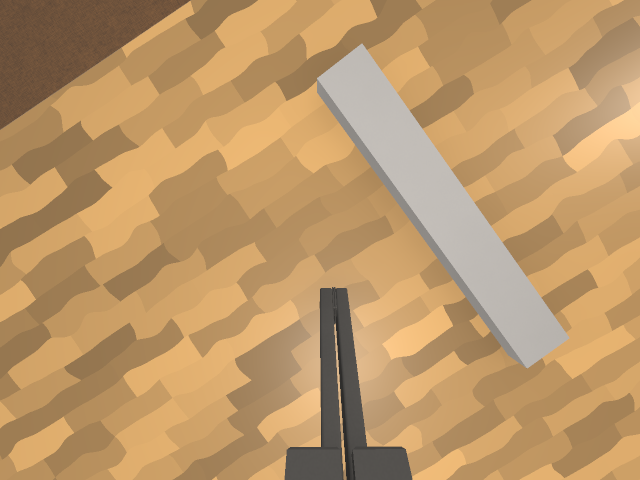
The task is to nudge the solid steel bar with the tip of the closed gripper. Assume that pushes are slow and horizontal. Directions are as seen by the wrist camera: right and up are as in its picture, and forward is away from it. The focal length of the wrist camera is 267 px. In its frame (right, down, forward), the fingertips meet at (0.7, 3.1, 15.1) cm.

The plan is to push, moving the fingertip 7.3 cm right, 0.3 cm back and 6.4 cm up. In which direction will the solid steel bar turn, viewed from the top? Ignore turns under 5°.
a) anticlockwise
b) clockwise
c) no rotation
b

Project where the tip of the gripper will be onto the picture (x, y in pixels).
(466, 180)
